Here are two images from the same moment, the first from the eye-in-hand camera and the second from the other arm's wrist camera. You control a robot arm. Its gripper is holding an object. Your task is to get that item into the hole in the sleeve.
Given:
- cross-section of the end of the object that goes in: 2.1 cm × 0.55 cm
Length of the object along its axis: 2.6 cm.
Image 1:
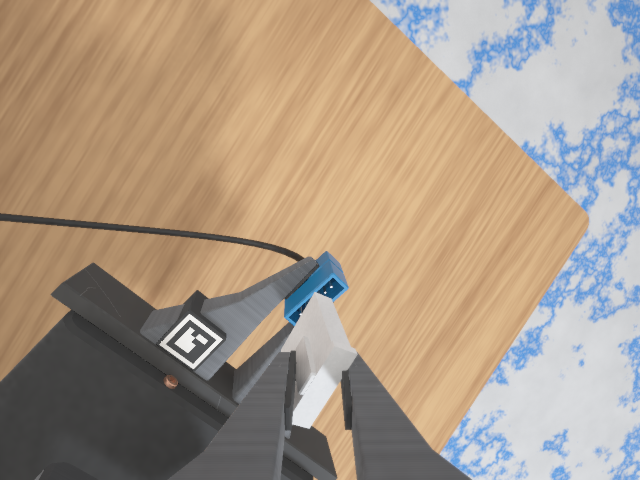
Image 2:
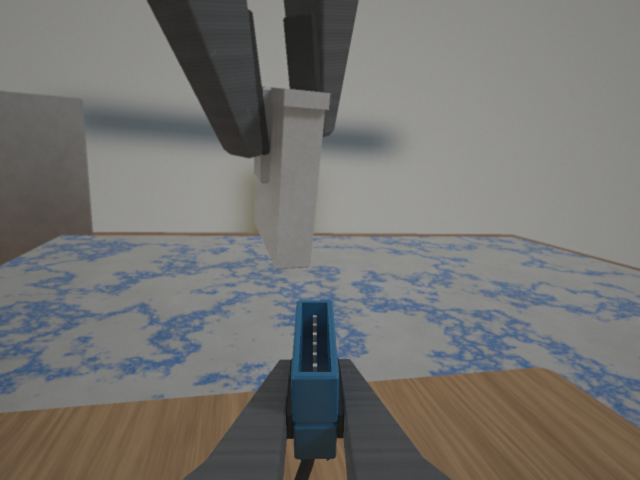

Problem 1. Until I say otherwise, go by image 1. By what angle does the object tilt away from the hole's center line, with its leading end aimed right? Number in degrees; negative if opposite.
-5.0

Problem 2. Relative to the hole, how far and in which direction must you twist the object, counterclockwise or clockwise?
Twist it 17.8° clockwise.

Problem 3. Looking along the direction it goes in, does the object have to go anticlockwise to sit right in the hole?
No

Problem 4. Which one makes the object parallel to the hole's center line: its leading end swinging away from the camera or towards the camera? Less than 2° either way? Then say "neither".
away

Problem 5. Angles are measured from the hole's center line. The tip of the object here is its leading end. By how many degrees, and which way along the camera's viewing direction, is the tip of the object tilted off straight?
2.7° toward the camera

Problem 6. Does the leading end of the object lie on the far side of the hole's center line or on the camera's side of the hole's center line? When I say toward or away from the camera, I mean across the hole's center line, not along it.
camera's side

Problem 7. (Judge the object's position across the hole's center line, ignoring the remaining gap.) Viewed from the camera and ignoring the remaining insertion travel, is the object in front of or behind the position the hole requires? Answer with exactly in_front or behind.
in_front

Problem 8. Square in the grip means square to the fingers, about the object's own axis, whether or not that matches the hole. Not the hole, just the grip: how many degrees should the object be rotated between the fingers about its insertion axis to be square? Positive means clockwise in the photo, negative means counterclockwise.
-29.1°

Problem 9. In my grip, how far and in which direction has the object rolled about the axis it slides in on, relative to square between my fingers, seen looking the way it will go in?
29.1° clockwise
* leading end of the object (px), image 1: (305, 324)
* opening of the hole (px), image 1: (316, 302)
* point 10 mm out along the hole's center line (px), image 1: (318, 317)
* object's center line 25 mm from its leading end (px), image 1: (320, 387)
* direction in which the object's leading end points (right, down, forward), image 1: [-0.18, -0.35, 0.92]
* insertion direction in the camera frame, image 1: [-0.09, -0.32, 0.94]
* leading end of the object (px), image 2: (278, 242)
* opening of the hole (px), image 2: (314, 332)
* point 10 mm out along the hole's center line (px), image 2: (314, 291)
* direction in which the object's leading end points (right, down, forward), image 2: [-0.09, 0.92, 0.38]
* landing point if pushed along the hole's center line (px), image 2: (283, 333)
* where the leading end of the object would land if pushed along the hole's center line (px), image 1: (302, 291)
